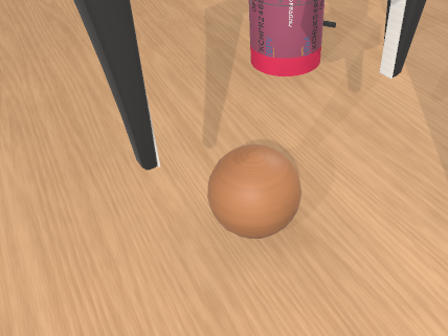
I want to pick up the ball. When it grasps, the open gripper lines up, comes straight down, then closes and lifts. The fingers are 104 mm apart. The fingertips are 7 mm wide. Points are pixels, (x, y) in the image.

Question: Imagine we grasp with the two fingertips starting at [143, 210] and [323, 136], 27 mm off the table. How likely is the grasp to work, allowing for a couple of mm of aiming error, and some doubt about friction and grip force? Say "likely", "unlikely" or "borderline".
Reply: borderline
